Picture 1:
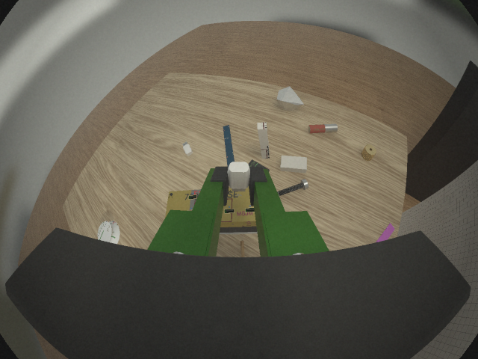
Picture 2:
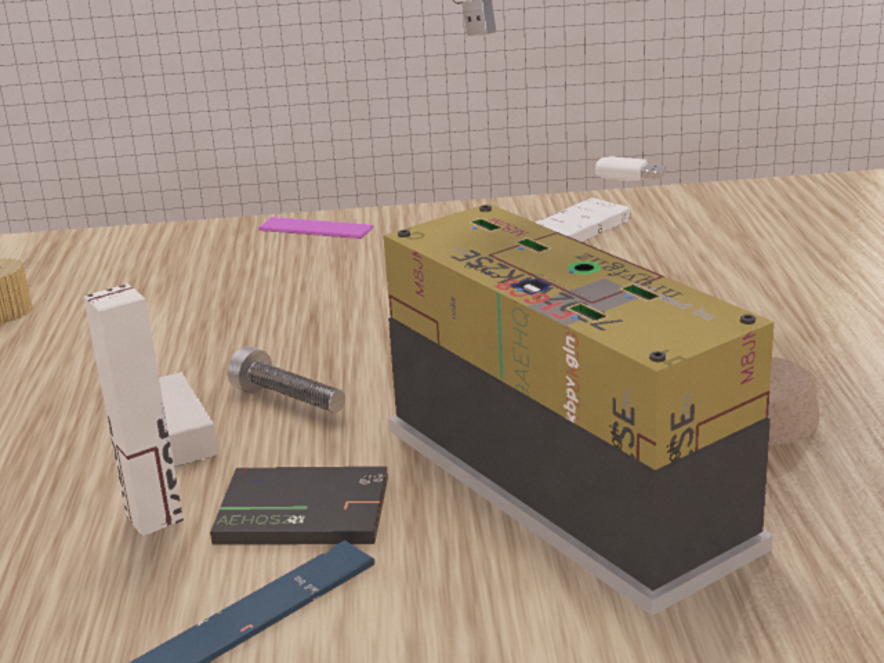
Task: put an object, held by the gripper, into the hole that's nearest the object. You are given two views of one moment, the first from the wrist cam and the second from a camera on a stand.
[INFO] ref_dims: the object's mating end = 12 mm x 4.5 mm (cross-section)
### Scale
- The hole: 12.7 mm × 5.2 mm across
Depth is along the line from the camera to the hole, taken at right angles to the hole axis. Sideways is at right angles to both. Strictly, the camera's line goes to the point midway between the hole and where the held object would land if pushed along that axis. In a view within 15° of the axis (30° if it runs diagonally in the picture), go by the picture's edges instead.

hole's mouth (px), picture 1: [250, 210]
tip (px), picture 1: [238, 189]
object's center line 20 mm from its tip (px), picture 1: [238, 179]
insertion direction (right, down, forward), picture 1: [0.19, 0.44, 0.88]
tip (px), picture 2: [481, 34]
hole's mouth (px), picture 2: [486, 224]
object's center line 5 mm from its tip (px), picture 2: [479, 19]
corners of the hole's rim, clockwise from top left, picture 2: [470, 222], [481, 218], [502, 227], [490, 231]
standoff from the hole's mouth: 0.070 m
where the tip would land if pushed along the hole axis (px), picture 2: [489, 224]
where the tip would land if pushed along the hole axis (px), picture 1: [249, 210]
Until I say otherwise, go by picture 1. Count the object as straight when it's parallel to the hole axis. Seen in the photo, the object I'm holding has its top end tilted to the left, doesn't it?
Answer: No
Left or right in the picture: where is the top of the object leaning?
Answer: Right
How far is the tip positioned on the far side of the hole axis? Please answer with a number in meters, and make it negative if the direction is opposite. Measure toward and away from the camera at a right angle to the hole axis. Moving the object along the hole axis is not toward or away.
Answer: -0.001
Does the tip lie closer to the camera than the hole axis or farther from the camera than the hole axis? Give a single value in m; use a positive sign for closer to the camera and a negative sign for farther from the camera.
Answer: 0.001
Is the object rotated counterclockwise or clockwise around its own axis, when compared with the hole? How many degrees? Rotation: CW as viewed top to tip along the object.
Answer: 0°
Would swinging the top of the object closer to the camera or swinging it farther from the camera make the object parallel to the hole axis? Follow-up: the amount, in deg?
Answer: 5° farther
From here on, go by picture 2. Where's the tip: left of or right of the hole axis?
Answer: right
